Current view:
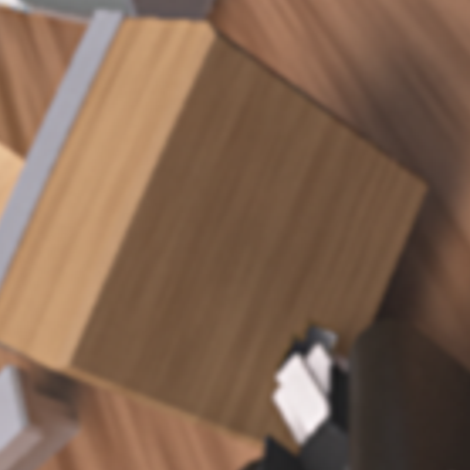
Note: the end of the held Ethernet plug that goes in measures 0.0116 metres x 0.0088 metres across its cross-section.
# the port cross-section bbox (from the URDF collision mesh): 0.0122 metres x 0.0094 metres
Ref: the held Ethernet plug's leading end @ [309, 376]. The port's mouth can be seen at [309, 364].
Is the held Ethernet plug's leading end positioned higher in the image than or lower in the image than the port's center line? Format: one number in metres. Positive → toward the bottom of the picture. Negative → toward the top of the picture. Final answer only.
0.002
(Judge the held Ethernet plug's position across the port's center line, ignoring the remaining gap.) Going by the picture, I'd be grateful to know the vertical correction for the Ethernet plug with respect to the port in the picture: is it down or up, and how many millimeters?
Up, 2 mm
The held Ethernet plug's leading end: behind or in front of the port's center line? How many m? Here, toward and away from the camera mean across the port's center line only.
In front, 0.003 m
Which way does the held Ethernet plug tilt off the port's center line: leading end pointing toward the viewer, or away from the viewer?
Away
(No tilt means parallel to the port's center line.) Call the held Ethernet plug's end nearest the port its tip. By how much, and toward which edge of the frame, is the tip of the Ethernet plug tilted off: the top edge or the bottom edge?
26° toward the top edge
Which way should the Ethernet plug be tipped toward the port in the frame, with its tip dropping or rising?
dropping
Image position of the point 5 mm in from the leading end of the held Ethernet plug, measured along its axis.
[320, 395]
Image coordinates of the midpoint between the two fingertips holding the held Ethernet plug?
[356, 444]
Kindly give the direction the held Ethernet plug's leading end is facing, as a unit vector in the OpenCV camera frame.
[-0.38, -0.58, 0.72]
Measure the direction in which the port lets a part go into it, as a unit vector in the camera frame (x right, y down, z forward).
[-0.70, -0.23, 0.67]
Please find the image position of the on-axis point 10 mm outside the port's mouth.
[351, 379]
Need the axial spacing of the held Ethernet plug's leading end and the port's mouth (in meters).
0.004 m
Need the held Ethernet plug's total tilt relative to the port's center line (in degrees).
28°
